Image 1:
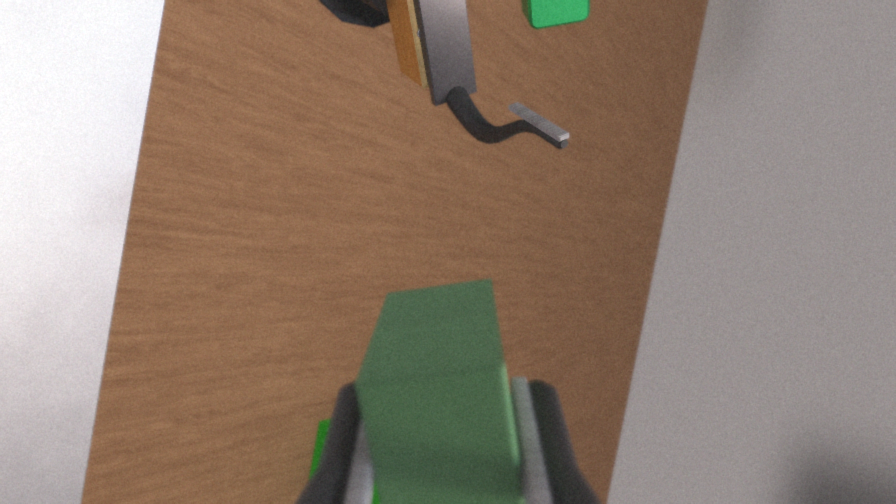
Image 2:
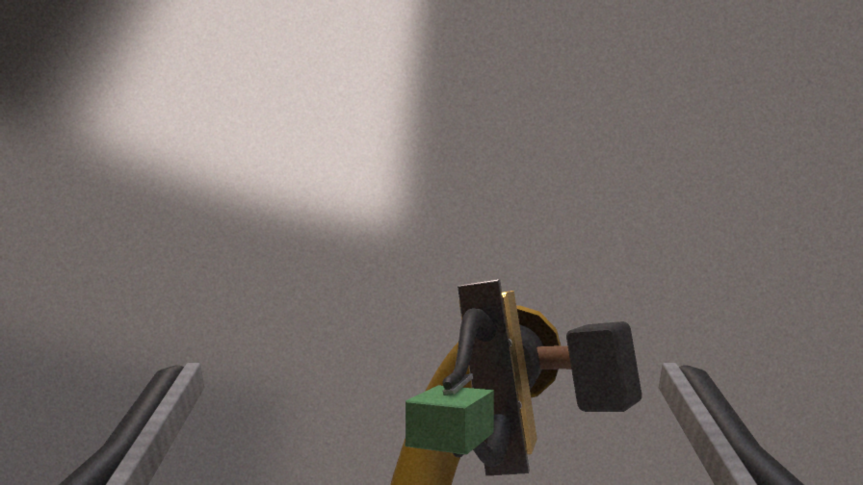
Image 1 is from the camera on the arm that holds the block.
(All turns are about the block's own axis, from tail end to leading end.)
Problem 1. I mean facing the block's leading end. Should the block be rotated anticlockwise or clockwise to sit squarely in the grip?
anticlockwise

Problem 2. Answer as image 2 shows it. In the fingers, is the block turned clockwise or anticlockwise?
clockwise

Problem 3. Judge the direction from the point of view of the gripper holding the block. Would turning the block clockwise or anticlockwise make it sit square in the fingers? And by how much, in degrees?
9° clockwise

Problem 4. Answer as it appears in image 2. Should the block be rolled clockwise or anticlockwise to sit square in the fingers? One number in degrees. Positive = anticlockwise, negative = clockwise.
9
